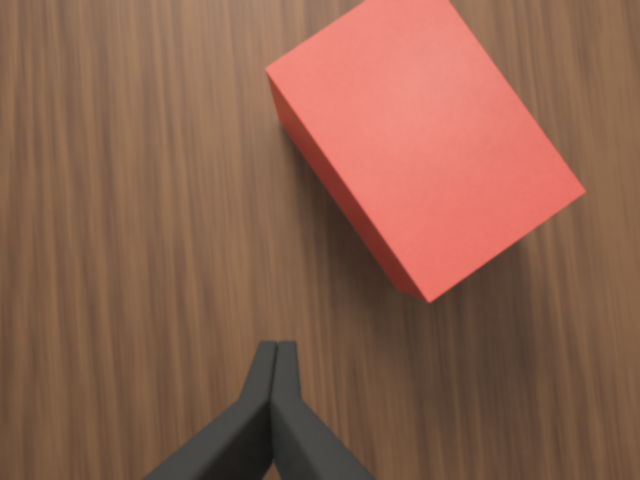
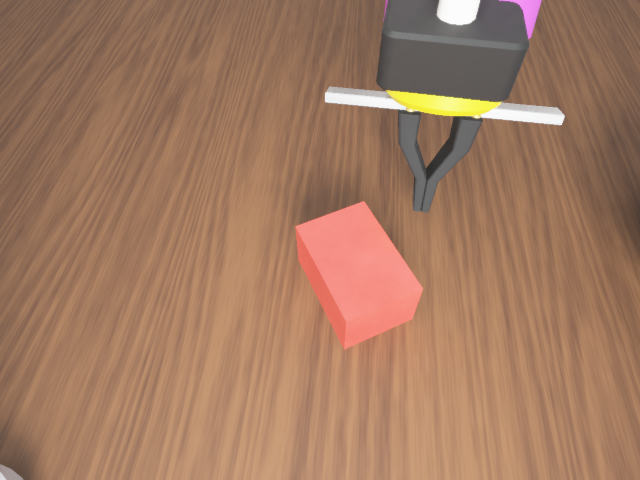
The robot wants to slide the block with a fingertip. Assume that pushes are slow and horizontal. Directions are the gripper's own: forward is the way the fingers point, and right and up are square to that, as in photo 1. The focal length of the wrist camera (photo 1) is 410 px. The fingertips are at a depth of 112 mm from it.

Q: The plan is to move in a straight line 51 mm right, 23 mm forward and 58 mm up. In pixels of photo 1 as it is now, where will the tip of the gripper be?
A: (459, 143)

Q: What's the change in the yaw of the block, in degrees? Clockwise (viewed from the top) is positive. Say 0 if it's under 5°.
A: -43
